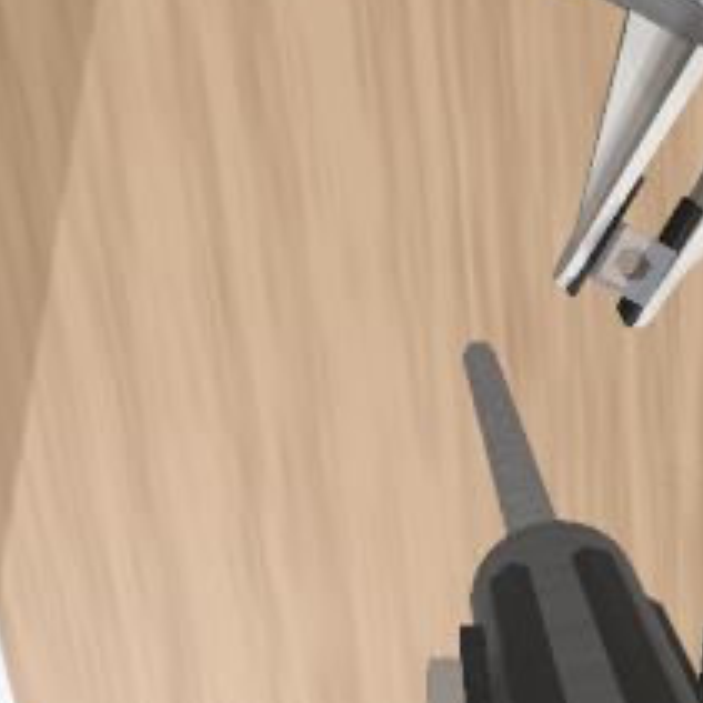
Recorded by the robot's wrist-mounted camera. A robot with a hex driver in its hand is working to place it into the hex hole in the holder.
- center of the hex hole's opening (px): [635, 266]
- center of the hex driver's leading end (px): [478, 355]
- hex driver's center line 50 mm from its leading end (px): [513, 467]
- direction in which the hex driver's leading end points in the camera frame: [-0.02, -0.29, 0.96]
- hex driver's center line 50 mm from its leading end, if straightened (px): [500, 447]
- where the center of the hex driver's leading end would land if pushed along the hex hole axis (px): [471, 322]
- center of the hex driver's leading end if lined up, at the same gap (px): [668, 291]
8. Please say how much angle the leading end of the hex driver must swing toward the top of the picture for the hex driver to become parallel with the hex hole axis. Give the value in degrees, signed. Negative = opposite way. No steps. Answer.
-3
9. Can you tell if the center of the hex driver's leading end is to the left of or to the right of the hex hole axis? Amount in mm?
left, 27.6 mm
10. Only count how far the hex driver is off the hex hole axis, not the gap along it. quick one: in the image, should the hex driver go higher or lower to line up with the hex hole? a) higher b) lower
a
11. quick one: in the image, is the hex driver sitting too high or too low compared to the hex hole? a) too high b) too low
b
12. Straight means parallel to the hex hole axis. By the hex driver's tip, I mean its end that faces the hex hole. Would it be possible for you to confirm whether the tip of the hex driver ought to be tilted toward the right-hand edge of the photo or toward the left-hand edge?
It ought to be tilted toward the right-hand edge.
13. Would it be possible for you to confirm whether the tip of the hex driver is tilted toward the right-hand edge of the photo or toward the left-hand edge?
It is tilted toward the left-hand edge.
